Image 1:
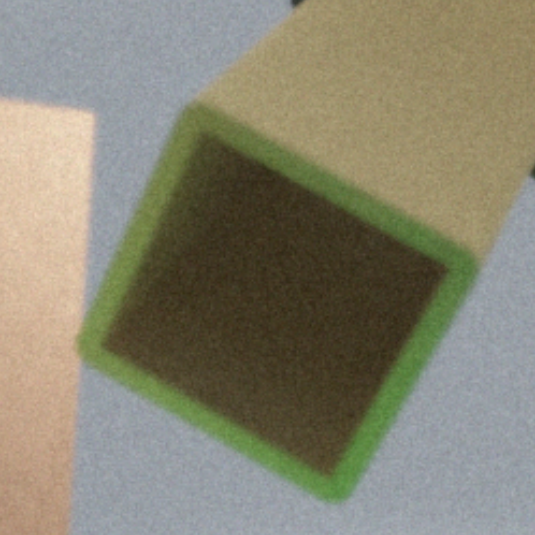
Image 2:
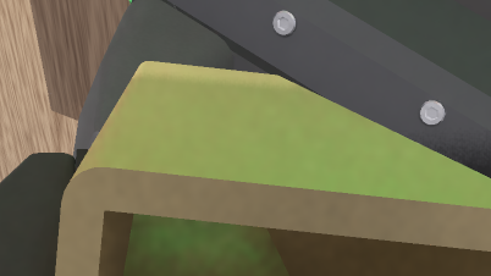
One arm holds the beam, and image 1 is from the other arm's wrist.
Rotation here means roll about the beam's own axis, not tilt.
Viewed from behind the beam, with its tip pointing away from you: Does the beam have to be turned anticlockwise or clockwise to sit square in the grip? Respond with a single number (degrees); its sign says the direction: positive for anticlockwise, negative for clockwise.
6.6

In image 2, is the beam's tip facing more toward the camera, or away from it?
away
